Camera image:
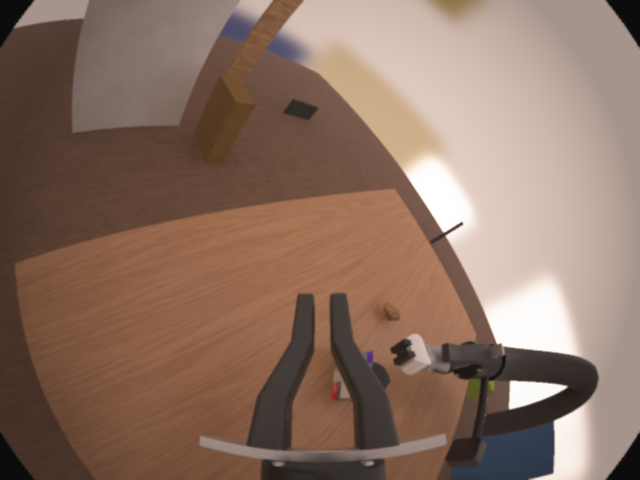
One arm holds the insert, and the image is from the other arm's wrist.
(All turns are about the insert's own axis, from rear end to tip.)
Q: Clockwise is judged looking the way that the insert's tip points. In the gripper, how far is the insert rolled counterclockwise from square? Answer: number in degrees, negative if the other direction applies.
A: -18
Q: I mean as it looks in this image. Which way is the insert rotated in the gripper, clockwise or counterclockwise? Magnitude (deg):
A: counterclockwise, 18 deg
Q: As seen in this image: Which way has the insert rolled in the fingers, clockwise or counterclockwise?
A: counterclockwise
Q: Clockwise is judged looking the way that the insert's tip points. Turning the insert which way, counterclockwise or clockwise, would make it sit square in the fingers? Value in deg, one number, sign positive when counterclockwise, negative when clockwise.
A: 18
